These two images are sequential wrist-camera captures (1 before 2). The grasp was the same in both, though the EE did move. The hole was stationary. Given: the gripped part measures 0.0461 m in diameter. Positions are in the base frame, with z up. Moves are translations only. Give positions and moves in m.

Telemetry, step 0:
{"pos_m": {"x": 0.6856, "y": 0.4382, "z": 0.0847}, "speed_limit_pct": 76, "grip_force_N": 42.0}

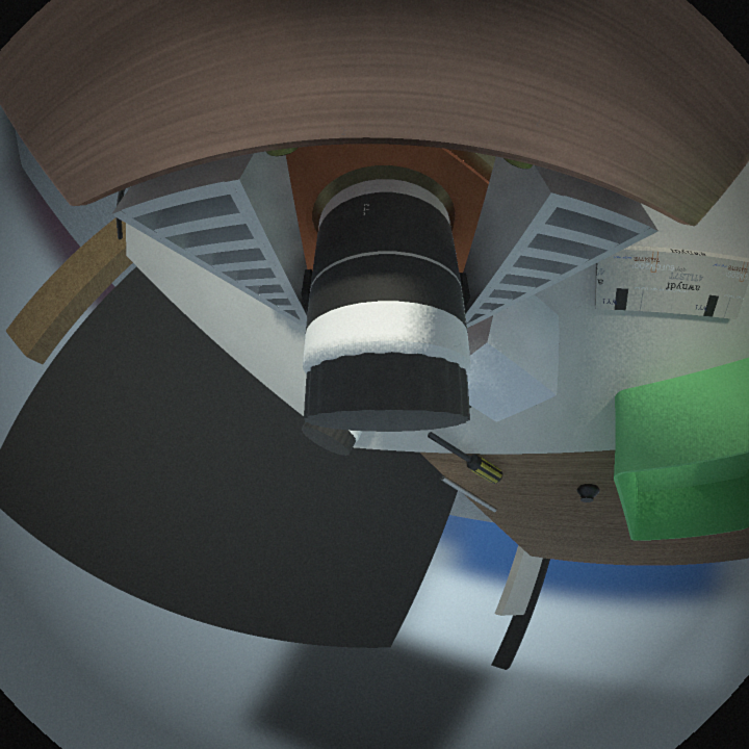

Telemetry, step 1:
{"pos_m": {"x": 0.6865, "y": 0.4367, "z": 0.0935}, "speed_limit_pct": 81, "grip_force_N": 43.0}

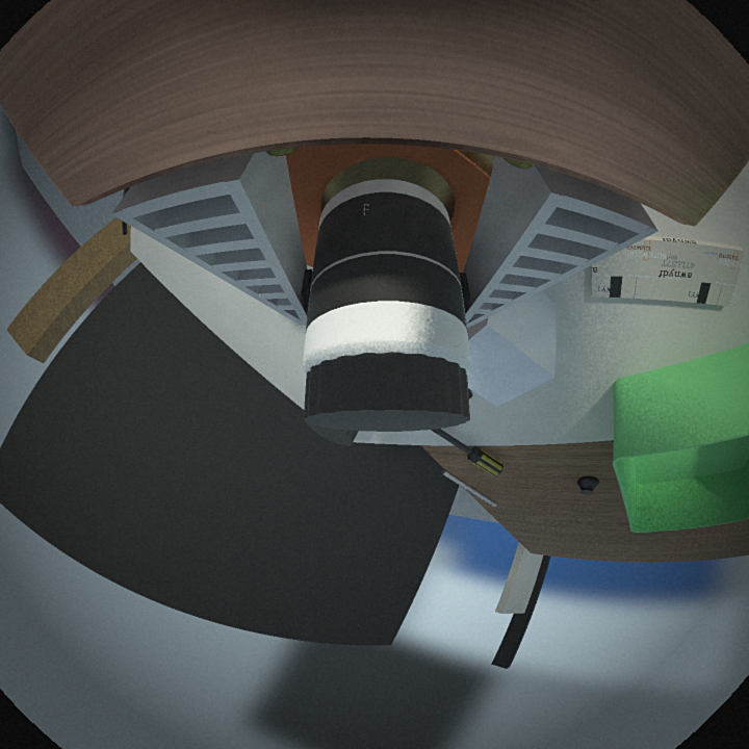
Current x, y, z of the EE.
{"x": 0.6865, "y": 0.4367, "z": 0.0935}
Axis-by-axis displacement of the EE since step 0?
{"x": 0.0009, "y": -0.0015, "z": 0.0088}
